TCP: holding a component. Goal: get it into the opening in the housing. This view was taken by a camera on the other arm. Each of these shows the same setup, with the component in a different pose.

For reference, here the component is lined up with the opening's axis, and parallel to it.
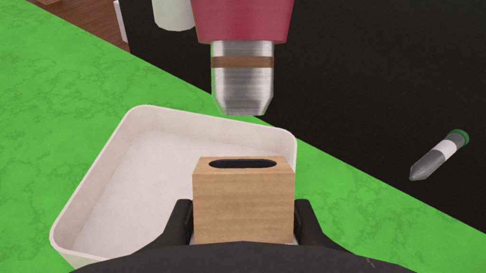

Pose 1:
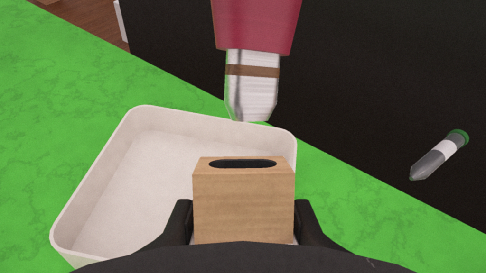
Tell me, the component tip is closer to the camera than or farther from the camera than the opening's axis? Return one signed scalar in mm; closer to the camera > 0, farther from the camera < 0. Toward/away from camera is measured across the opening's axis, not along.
-4.0
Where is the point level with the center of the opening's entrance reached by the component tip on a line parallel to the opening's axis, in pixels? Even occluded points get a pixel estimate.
[249, 159]
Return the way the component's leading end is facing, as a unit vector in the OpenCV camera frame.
[-0.06, 0.98, 0.19]

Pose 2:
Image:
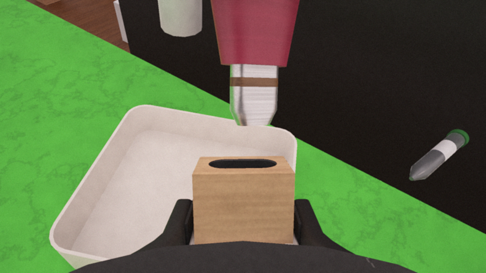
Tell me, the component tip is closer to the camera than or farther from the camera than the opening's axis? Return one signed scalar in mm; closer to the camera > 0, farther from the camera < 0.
-15.2
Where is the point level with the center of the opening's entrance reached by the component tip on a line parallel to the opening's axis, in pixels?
[253, 150]
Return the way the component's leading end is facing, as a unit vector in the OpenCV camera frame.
[-0.02, 0.98, 0.17]

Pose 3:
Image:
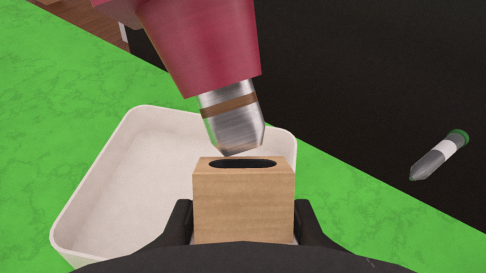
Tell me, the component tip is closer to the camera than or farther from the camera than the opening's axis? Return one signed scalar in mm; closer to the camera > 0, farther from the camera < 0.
-3.2
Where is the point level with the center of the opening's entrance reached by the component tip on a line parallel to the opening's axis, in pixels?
[243, 160]
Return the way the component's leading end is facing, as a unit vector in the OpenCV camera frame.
[0.30, 0.94, 0.18]

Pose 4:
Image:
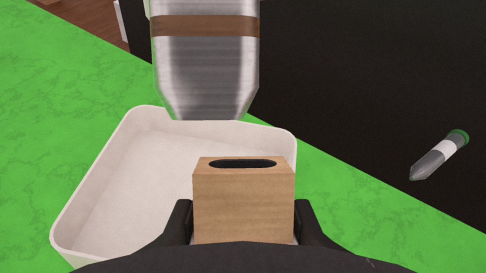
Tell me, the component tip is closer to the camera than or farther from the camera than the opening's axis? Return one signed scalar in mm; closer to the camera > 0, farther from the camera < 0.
30.8
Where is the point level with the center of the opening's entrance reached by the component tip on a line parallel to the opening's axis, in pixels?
[210, 215]
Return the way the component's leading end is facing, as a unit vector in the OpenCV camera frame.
[0.00, 0.98, 0.18]

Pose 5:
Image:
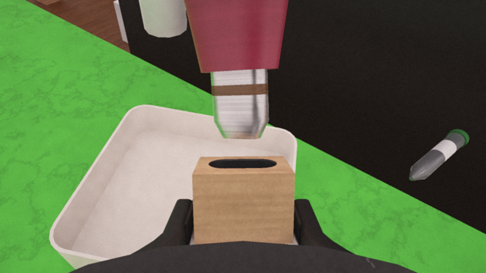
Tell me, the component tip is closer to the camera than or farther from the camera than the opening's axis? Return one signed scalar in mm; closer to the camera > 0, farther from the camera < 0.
-3.9
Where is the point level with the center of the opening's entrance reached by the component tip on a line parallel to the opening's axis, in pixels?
[241, 159]
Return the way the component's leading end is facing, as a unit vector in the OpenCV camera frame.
[0.05, 0.98, 0.19]

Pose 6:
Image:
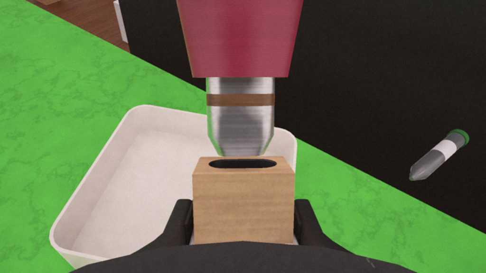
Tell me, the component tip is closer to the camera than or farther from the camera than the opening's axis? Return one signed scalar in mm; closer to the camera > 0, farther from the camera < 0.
7.5
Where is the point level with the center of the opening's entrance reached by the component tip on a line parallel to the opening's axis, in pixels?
[241, 171]
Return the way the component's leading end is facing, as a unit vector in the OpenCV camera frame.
[0.00, 0.98, 0.18]

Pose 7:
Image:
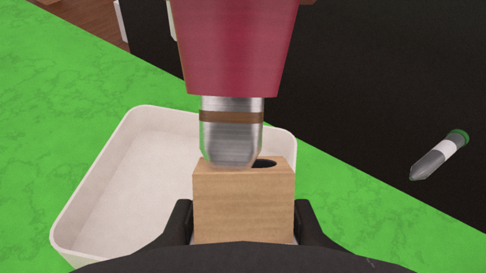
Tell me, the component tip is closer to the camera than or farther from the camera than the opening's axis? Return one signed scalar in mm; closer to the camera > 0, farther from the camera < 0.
3.8
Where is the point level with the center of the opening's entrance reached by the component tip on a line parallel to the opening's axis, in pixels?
[229, 167]
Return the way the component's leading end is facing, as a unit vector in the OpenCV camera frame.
[-0.03, 0.98, 0.21]
